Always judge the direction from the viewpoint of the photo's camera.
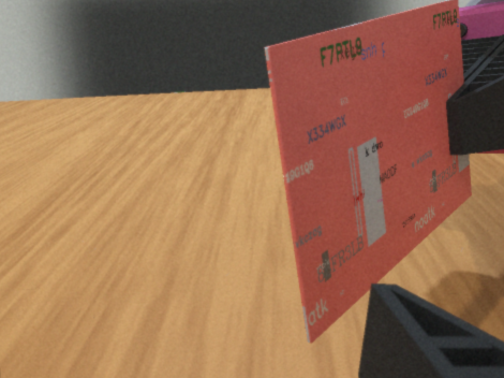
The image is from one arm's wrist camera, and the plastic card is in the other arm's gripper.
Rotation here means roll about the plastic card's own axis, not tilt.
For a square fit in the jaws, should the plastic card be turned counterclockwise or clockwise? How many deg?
0°
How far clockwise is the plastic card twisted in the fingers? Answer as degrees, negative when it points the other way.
0
